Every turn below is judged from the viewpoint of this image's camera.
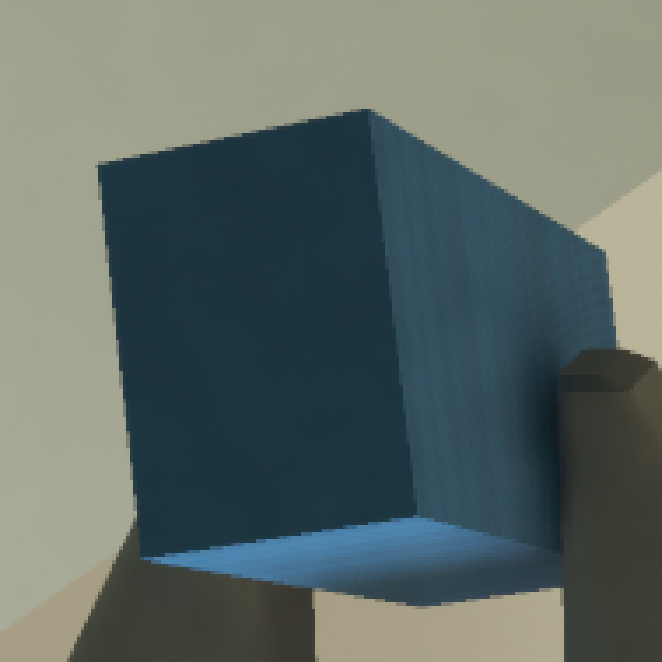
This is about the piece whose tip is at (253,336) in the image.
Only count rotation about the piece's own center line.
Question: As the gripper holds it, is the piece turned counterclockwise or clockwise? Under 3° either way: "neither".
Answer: Counterclockwise
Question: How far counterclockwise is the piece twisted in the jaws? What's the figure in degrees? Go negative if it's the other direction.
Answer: 8.7
